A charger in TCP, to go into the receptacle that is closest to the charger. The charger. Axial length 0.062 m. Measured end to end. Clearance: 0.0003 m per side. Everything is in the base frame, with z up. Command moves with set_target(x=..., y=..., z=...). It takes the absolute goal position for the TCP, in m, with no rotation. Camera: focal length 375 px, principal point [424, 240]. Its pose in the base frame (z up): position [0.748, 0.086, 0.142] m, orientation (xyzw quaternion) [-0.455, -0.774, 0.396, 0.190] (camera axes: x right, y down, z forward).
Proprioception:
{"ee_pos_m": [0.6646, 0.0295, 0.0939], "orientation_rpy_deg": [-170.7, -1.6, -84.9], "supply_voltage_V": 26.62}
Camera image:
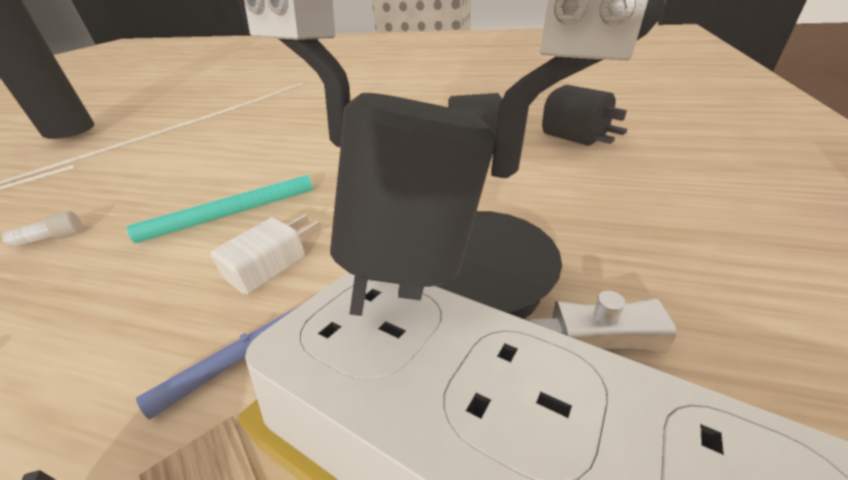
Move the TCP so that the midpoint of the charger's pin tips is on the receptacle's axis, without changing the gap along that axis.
set_target(x=0.6719, y=0.0290, z=0.0952)
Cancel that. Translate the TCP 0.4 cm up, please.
set_target(x=0.6646, y=0.0295, z=0.0979)
